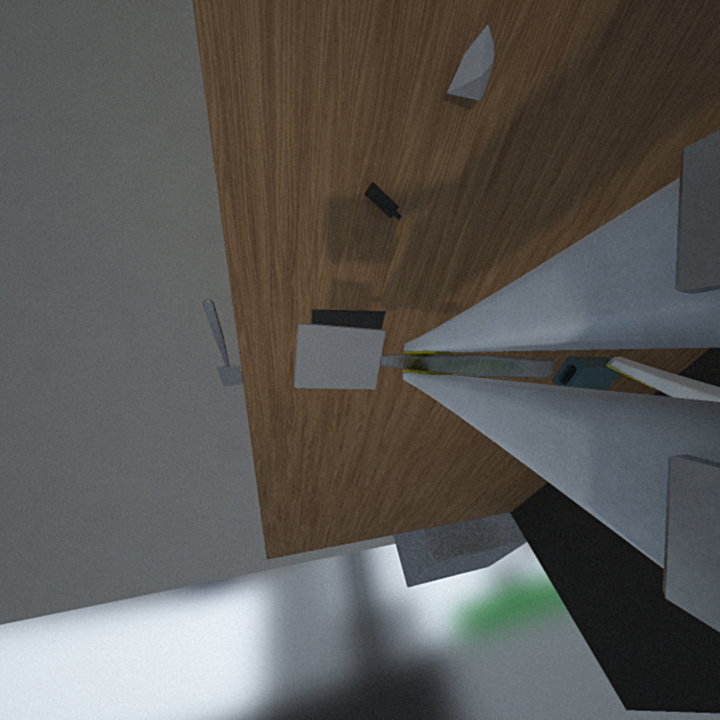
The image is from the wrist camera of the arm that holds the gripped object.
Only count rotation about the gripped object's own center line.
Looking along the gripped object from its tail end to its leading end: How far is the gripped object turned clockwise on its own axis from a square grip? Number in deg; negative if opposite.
20
